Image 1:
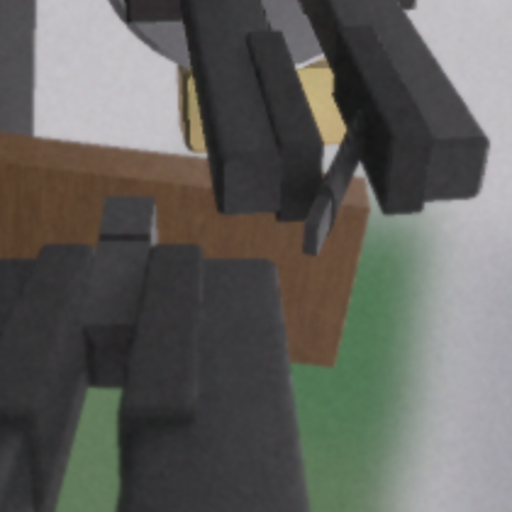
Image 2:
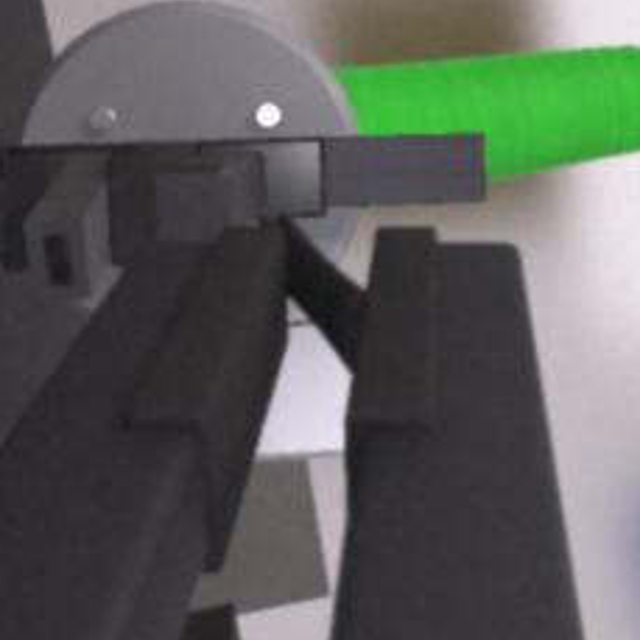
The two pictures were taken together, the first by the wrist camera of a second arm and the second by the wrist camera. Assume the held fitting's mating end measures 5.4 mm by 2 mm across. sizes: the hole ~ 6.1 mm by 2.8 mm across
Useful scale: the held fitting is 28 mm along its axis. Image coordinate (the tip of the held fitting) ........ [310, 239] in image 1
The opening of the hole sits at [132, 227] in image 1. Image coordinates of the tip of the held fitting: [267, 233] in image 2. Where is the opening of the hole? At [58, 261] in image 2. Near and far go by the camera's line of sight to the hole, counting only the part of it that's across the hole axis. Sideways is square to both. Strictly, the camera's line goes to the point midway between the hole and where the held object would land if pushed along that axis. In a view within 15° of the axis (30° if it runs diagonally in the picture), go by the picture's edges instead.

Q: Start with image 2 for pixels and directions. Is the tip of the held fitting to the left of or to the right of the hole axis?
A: right

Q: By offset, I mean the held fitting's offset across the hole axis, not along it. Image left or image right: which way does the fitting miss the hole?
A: Image right

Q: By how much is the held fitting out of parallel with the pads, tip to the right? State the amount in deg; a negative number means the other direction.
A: -26.1

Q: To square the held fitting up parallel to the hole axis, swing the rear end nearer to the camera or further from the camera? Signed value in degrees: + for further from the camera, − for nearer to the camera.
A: 8.7

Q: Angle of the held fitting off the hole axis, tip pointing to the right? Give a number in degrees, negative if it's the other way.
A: -17.7

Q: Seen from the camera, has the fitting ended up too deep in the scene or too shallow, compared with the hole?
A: Too shallow

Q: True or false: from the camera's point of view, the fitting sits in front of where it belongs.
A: True

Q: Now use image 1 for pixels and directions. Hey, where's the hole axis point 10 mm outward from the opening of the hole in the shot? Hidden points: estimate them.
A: [138, 182]

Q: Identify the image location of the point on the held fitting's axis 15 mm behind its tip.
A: [337, 179]

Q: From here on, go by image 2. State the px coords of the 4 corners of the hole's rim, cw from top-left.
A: [41, 235], [68, 234], [74, 285], [48, 287]

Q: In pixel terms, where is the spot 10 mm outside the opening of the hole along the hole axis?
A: [34, 300]

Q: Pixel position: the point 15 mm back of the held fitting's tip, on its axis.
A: [312, 282]

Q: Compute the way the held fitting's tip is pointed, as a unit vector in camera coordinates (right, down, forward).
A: [-0.44, -0.26, 0.86]

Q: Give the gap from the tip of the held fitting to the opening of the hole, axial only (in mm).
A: 1

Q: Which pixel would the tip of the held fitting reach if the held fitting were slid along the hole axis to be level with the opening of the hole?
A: [268, 230]

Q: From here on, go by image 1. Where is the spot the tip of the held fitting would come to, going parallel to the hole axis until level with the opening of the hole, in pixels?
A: [311, 243]
